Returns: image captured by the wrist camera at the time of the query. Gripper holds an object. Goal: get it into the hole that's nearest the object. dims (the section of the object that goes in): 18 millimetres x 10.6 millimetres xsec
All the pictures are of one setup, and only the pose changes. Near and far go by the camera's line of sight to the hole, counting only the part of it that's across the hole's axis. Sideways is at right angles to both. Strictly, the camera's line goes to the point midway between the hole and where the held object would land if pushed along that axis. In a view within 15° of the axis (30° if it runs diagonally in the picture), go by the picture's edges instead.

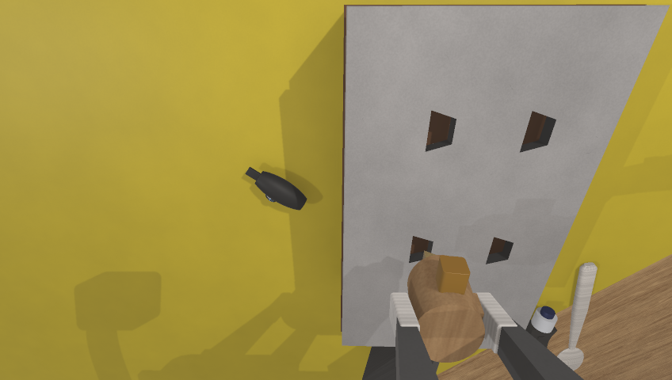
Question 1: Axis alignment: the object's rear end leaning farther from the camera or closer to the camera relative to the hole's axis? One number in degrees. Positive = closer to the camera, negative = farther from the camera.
3
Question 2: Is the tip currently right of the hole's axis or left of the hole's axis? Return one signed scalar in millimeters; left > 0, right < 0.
-2.8
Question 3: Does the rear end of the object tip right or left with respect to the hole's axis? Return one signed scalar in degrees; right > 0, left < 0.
-6
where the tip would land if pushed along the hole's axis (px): (422,237)
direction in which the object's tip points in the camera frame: [0.13, -0.46, 0.88]
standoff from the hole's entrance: 22.0 mm

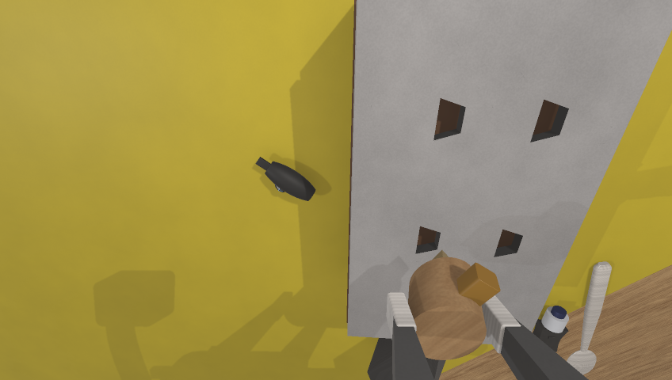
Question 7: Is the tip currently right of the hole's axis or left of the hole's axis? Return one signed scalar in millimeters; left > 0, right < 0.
-1.5
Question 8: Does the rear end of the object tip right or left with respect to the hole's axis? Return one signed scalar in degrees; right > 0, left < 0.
-10
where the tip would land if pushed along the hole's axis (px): (429,235)
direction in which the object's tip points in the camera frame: [0.25, -0.46, 0.85]
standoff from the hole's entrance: 24.6 mm

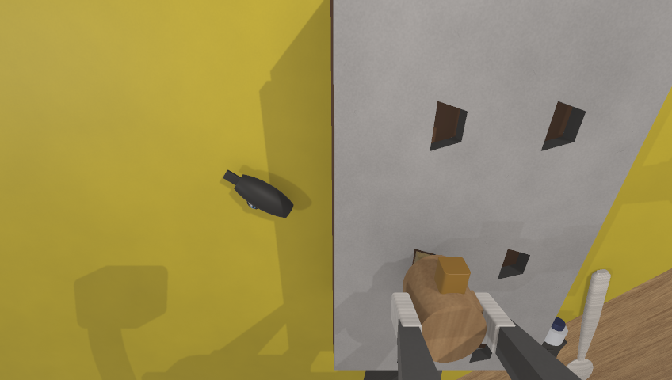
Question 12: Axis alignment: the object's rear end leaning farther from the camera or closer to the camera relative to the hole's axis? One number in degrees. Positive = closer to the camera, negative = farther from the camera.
0
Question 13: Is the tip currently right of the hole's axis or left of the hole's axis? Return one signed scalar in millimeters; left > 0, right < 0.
0.0
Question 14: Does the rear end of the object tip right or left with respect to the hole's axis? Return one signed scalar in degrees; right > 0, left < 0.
0
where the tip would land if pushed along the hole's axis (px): (424,264)
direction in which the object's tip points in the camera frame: [0.00, -0.47, 0.88]
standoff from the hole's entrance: 0.1 mm

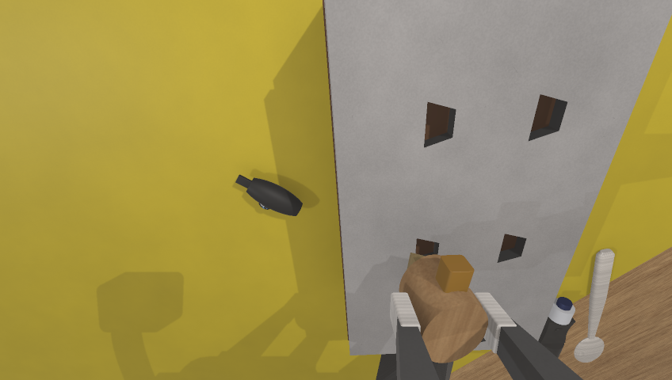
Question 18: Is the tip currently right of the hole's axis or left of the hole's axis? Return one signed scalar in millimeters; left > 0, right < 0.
6.8
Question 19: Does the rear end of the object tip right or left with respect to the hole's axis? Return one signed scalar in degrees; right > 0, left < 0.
7
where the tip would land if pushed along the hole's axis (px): (412,250)
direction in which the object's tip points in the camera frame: [-0.12, -0.45, 0.89]
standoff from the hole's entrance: 11.5 mm

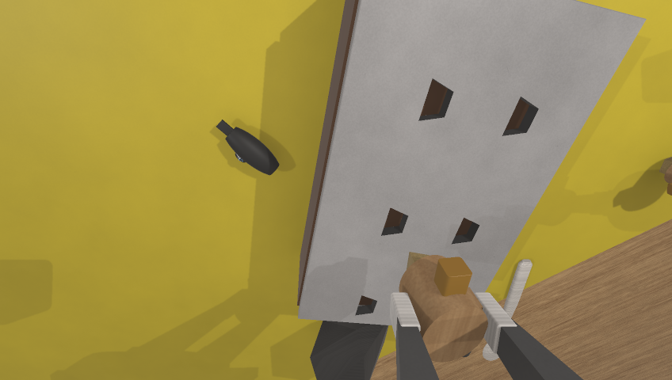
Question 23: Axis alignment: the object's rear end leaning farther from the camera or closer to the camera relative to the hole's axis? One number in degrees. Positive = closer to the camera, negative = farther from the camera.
-2
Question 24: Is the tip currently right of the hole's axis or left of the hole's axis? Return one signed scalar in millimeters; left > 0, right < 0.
-2.1
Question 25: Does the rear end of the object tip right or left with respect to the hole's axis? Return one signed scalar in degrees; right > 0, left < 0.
3
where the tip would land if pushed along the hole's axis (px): (401,227)
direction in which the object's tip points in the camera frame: [-0.13, -0.49, 0.86]
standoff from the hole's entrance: 30.3 mm

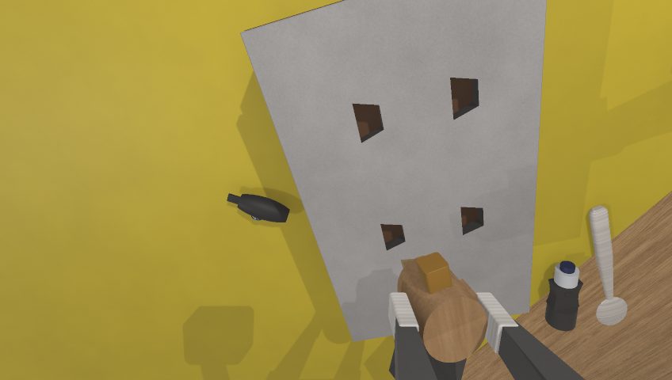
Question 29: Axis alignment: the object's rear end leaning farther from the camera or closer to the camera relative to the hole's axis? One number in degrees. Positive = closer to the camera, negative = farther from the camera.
4
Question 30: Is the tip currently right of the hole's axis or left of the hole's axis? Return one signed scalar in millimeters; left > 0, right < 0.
-5.0
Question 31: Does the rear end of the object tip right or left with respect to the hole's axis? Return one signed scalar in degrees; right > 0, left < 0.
11
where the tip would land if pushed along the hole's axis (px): (403,236)
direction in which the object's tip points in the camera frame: [-0.17, -0.35, 0.92]
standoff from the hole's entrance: 27.8 mm

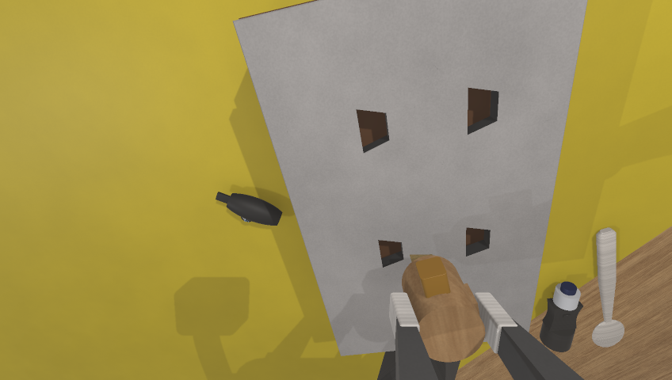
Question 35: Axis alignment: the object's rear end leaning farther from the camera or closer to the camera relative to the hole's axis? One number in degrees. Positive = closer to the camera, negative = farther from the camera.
1
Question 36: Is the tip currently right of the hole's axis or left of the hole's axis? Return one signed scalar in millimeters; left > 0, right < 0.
-14.1
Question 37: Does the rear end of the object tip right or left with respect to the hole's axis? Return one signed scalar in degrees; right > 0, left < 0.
2
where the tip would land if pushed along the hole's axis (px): (418,248)
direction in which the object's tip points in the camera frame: [0.00, -0.47, 0.88]
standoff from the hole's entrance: 12.2 mm

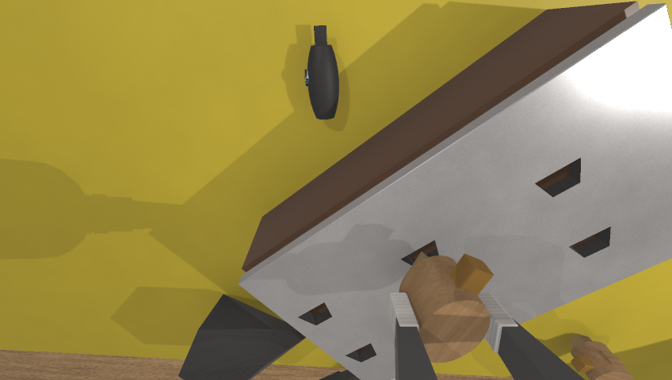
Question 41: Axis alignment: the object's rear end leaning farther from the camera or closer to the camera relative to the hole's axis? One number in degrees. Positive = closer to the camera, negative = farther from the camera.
4
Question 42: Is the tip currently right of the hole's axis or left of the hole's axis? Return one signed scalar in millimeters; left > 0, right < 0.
2.9
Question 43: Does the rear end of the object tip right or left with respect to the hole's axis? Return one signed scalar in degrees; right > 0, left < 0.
4
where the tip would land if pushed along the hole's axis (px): (419,262)
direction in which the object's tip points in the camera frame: [-0.04, -0.39, 0.92]
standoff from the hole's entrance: 3.9 mm
